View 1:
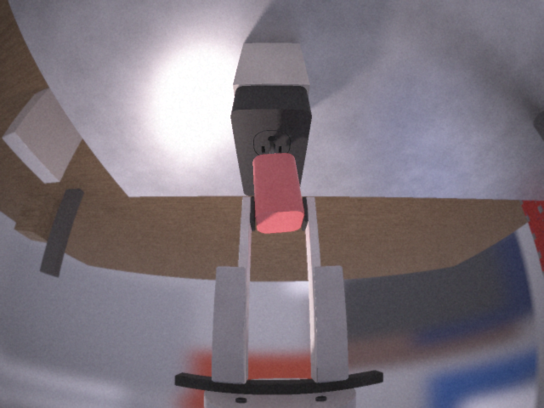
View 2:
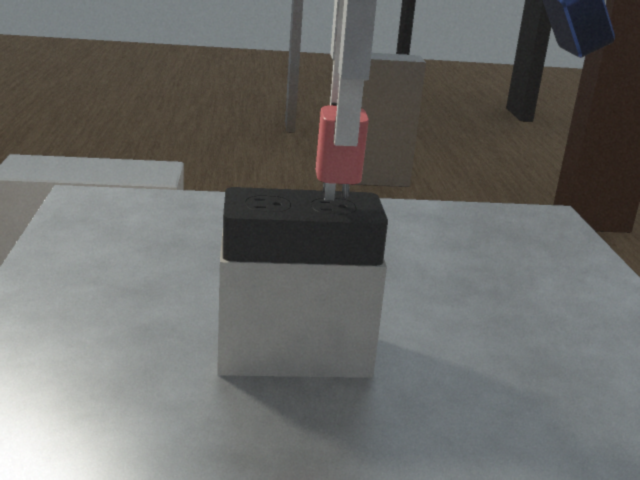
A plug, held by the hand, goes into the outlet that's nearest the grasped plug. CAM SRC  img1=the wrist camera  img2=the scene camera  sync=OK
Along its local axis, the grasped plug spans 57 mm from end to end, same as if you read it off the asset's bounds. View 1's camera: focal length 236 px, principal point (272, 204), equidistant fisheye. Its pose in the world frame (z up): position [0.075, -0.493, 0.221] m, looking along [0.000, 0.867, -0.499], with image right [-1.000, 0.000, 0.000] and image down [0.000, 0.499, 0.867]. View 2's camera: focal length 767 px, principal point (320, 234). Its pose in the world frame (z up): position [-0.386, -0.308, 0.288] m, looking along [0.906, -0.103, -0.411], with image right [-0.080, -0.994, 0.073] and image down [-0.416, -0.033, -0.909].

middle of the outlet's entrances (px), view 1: (271, 144)
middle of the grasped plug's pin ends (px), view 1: (272, 150)
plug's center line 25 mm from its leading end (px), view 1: (275, 178)
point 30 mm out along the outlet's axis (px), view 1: (271, 177)
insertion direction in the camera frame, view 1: [0.00, -0.87, 0.50]
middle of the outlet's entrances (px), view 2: (333, 206)
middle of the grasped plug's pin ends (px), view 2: (336, 196)
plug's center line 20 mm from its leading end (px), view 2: (338, 168)
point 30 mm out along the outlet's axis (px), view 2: (337, 162)
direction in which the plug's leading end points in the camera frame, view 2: [-0.08, 0.87, 0.48]
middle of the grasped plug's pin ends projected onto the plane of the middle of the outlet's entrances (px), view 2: (335, 206)
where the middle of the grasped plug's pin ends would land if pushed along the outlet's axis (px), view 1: (272, 143)
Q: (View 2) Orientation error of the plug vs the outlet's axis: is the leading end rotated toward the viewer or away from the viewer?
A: away
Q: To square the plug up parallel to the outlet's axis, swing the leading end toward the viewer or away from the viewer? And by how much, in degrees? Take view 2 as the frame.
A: 5° toward
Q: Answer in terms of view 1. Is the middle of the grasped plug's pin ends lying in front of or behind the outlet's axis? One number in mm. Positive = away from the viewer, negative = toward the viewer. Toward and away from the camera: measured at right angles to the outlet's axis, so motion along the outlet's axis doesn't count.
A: -0.9
